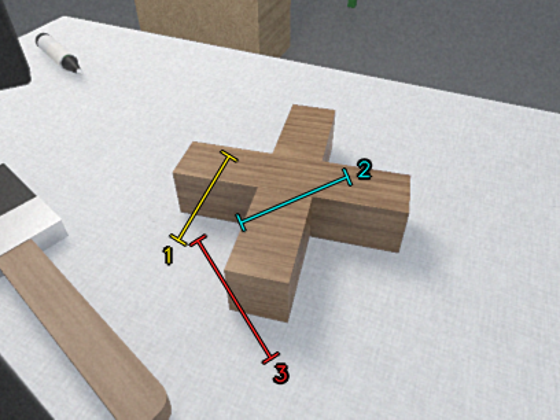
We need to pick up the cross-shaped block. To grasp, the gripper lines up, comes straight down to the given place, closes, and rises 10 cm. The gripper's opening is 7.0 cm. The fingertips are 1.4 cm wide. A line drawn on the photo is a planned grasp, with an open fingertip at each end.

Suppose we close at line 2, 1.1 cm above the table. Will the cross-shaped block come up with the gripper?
Yes.
